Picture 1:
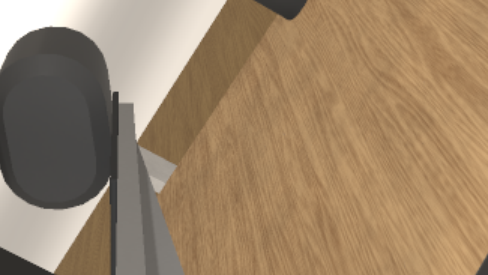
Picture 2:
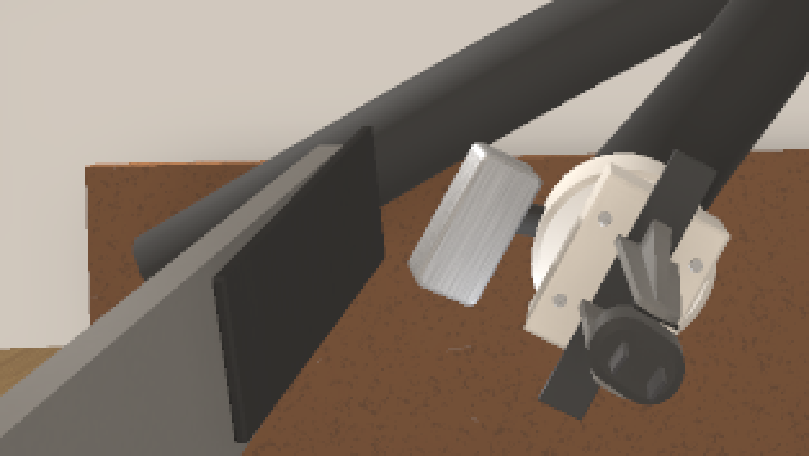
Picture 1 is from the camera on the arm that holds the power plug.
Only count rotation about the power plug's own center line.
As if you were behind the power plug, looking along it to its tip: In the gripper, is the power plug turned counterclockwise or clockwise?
counterclockwise

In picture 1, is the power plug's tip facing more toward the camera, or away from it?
away
